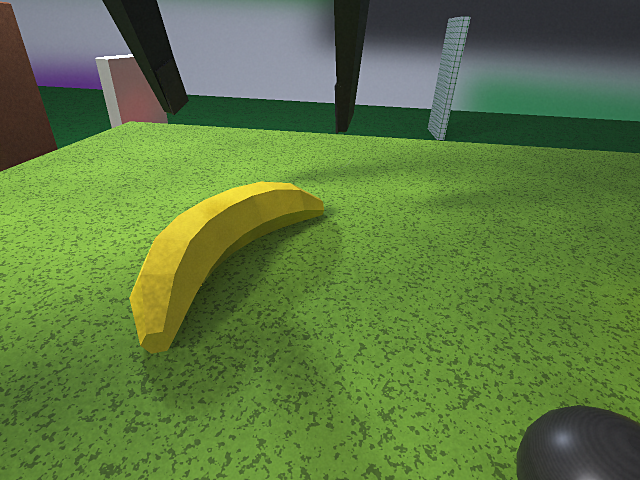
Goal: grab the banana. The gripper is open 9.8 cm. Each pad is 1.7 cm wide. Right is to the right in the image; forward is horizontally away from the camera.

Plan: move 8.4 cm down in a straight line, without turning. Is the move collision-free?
No
